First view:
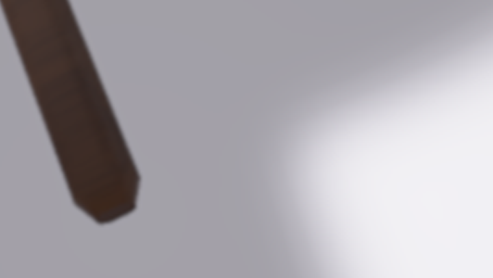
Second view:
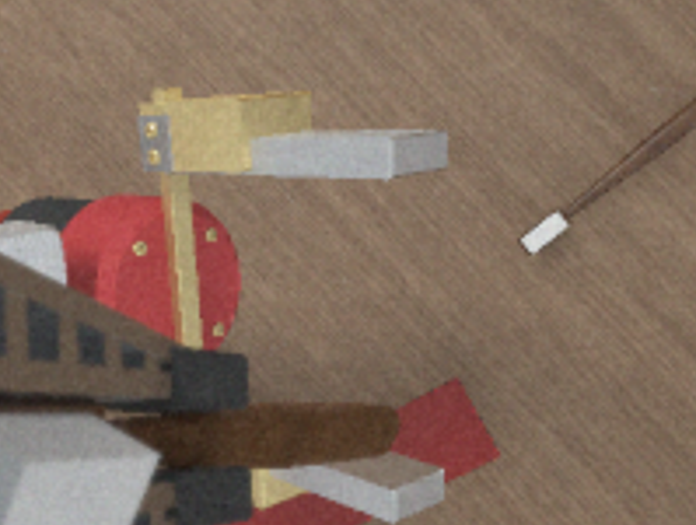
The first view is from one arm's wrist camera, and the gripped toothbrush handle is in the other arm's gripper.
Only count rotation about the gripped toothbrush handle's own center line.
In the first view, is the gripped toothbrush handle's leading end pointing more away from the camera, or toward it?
Toward
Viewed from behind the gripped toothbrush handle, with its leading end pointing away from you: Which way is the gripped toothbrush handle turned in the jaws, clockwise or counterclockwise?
Clockwise
